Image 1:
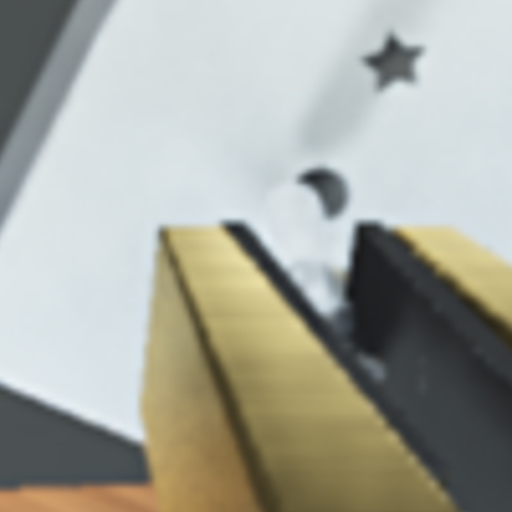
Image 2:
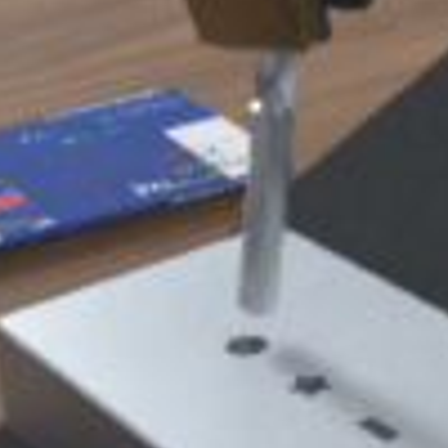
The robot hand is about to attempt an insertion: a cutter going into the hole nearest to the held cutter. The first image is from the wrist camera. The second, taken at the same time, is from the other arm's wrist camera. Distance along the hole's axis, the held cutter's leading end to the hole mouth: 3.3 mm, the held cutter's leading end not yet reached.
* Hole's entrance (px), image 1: (319, 195)
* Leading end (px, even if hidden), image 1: (290, 209)
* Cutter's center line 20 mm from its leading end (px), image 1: (309, 269)
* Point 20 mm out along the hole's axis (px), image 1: (379, 274)
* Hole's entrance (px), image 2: (246, 345)
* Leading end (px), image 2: (257, 310)
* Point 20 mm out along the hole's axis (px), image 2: (234, 192)
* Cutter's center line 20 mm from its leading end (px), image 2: (269, 151)
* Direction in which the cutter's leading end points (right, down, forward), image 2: [-0.03, 0.92, 0.39]
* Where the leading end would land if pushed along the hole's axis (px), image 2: (259, 334)
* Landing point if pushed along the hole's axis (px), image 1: (282, 197)

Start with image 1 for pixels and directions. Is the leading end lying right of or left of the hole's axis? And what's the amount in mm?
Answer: 3.1 mm left

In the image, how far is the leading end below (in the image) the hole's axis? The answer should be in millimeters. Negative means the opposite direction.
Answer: 0.3

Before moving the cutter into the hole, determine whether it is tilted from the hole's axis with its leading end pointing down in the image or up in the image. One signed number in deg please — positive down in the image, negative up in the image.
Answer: 4

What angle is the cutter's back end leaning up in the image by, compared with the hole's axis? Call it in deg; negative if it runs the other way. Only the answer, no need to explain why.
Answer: 4

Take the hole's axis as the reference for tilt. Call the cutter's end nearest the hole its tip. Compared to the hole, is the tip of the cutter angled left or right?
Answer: Right.

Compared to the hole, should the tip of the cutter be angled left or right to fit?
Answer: Left.

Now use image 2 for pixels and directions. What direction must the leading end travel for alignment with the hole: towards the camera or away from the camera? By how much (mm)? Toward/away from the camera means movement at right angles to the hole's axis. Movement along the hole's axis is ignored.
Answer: 2.7 mm towards

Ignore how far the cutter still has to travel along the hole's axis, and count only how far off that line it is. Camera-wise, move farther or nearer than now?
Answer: Nearer
